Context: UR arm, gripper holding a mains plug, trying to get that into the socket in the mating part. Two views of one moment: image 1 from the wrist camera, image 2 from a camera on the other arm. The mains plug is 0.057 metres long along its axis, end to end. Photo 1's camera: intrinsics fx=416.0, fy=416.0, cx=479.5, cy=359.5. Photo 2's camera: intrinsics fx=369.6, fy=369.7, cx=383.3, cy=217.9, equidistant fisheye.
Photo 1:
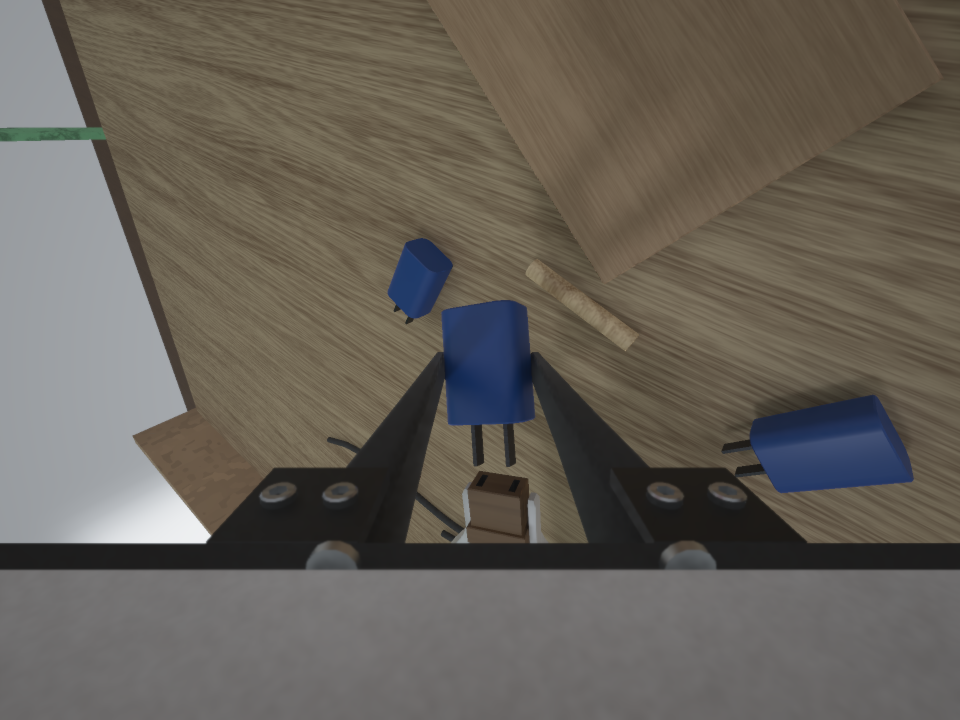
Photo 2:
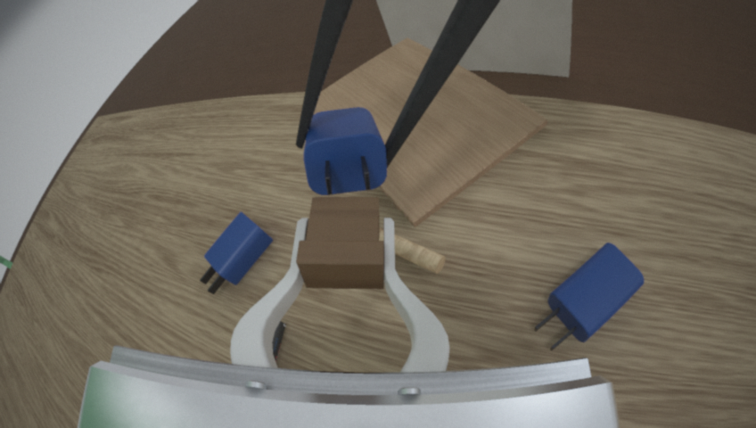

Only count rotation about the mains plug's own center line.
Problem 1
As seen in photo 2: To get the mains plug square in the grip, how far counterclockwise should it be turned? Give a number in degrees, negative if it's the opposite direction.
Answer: -25
